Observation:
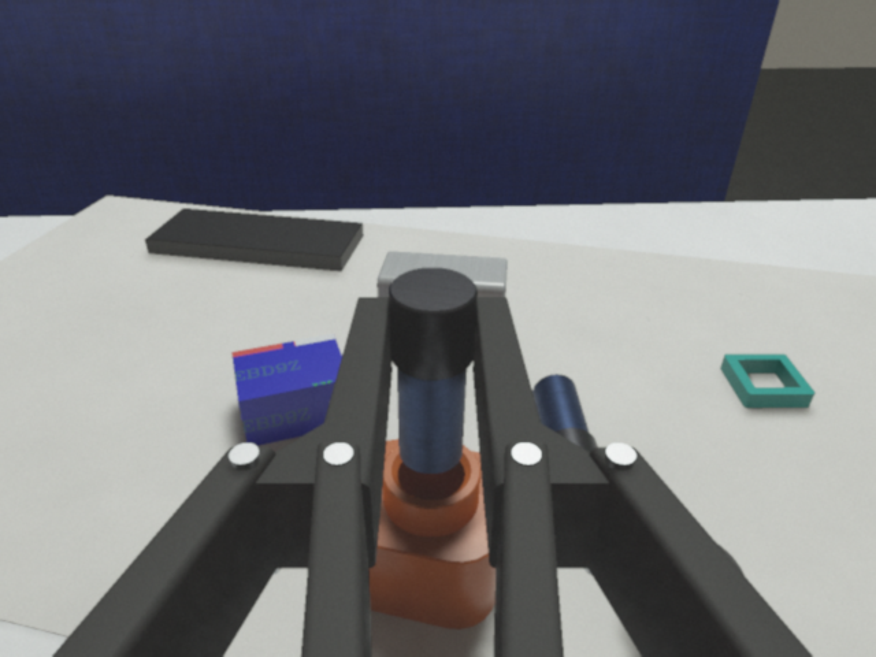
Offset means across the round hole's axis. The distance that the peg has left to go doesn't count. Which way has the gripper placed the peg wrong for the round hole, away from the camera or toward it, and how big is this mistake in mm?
Toward the camera, 1.2 mm.
